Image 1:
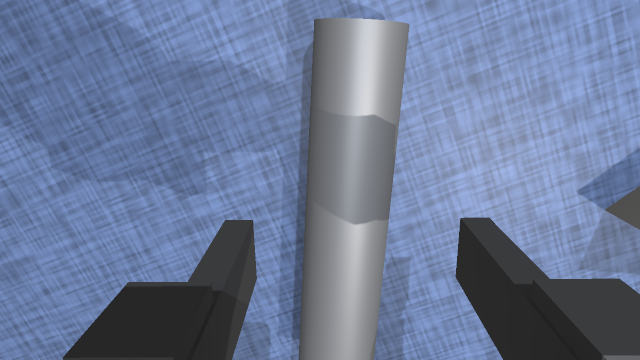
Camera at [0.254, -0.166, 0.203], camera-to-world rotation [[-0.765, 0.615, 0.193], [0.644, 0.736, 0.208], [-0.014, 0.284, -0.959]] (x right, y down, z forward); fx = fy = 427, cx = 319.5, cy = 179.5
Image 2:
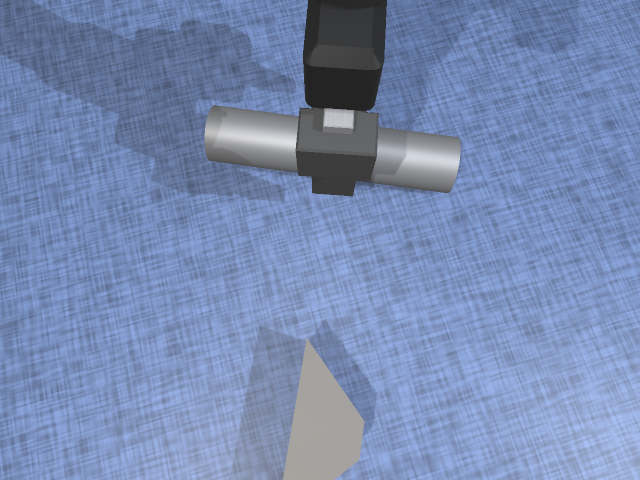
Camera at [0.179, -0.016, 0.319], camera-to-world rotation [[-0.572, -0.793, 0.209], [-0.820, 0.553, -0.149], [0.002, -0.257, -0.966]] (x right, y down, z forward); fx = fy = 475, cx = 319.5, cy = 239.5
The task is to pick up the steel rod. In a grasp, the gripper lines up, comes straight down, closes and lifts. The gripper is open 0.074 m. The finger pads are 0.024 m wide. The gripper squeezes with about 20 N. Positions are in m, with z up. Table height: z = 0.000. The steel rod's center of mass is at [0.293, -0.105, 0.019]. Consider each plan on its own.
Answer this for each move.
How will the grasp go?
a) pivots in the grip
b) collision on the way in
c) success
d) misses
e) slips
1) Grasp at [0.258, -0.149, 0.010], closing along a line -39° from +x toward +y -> a
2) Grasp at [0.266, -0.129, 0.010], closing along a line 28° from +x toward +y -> b
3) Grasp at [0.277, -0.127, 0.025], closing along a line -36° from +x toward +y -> e
